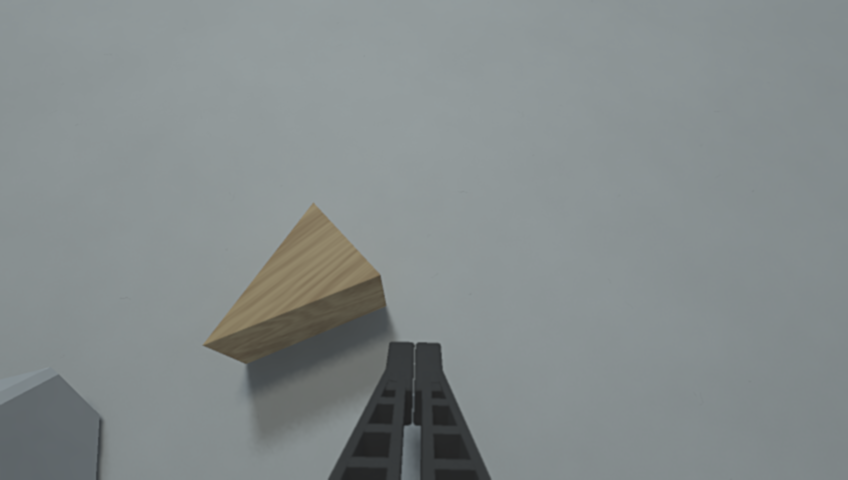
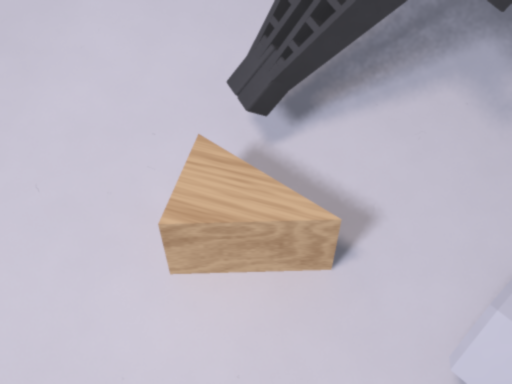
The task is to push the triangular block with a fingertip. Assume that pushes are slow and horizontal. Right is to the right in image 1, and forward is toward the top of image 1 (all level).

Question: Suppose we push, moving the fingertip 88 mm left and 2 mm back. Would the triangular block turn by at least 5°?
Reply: No.

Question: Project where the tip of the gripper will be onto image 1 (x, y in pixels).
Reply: [170, 361]

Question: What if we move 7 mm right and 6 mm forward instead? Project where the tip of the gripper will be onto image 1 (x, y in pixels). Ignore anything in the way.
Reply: [432, 340]

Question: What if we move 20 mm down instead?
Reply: [414, 366]
